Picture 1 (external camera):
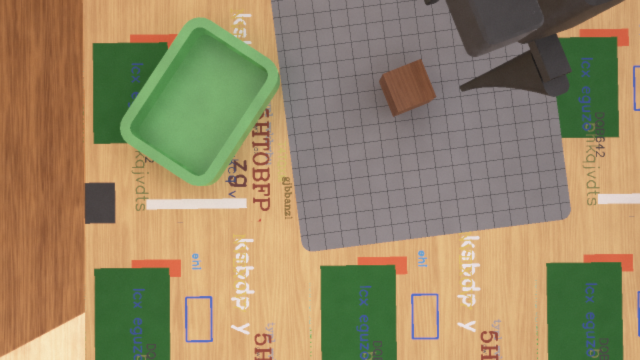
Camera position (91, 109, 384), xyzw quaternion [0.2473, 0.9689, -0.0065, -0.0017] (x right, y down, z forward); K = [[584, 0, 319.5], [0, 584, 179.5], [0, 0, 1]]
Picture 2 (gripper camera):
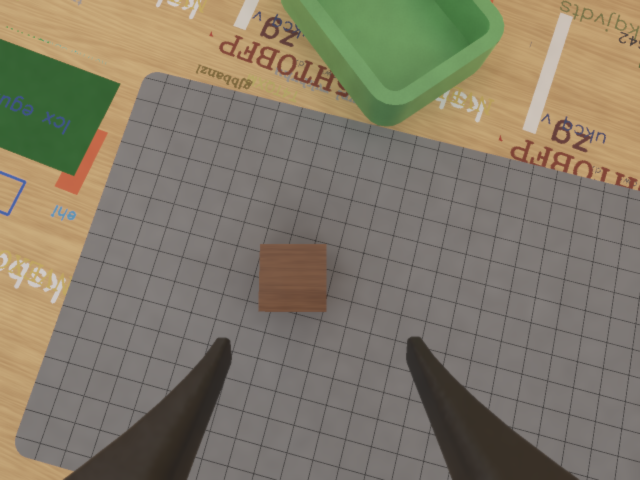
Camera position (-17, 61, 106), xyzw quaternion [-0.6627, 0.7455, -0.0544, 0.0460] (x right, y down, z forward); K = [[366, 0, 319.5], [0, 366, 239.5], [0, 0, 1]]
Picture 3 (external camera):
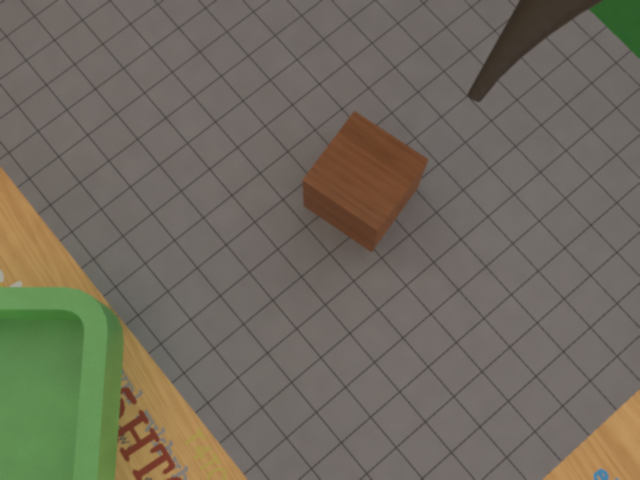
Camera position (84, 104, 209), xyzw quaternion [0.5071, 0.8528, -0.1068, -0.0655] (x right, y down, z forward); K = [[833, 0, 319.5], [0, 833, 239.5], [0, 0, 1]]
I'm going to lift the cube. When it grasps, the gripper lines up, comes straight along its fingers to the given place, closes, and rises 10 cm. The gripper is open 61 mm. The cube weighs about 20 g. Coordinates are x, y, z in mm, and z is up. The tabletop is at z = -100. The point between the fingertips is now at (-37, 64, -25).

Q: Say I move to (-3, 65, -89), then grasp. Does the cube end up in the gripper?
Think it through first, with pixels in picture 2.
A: Open fingertips: (251, 267) and (365, 266)
Their height above the table: 11 mm
Way in: clear.
The fingers overlap it by 25 mm from their tips.
Width at the pads: 31 mm
Once gripped, the pads press on it head-on.
Weight: about 20 g
Center of mass: (295, 278)
The pads can hold that.
Answer: Yes

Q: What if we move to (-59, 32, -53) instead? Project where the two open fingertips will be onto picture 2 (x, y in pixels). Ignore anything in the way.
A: (327, 385) and (474, 384)

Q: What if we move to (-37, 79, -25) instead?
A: (187, 355) and (363, 354)
